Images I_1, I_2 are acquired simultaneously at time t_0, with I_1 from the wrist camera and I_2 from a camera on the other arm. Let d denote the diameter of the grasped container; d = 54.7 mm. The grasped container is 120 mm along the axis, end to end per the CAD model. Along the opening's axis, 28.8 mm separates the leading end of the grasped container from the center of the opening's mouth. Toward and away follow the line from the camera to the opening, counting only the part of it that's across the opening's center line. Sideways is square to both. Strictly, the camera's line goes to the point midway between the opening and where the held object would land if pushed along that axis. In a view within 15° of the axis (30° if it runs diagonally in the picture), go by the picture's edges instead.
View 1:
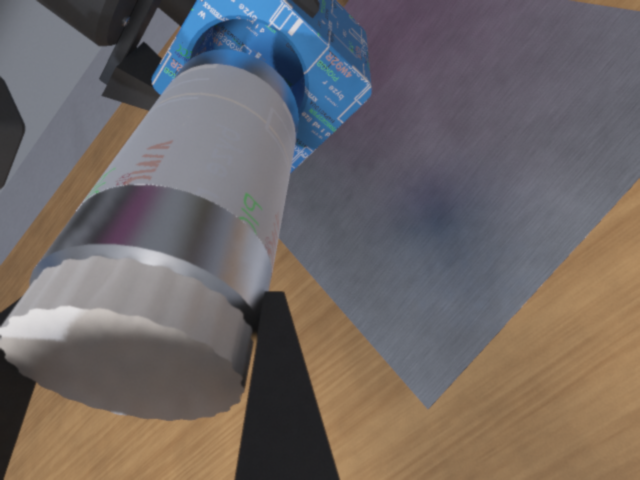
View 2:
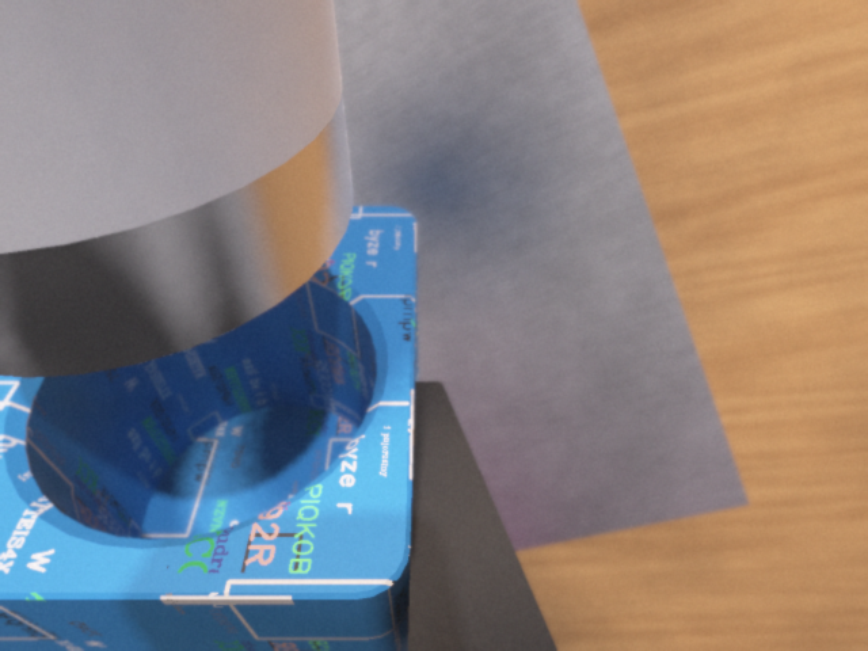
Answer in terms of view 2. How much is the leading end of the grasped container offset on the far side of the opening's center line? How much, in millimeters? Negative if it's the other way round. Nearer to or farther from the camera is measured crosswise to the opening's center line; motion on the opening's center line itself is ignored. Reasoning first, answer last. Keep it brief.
View 2: leading end at [143, 221], opening at [207, 367]
View 1: leading end at [236, 113], opening at [246, 84]
Let g be the gap along the axis, d the offset away from view 2's camera, and s the offset to the right in view 2
s ≈ 0.2 mm
In view 2 it looks 20.6 mm out along the axis: 0.7 g + 0.71 d = 20.6
In view 1 it looks 0.6 mm across the axis (right is positive): 0.95 d + 0.32 s = 0.6
Solving: g = 28.9 mm, d = 0.6 mm
Answer: +0.6
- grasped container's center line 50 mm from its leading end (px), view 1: [206, 184]
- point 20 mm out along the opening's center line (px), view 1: [238, 103]
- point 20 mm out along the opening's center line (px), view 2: [166, 276]
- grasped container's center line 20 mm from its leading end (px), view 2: [71, 60]
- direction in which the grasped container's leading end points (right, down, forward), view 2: [0.00, 0.69, 0.72]
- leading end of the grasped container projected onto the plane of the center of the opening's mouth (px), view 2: [207, 365]
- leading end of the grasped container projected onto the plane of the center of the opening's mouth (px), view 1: [247, 84]
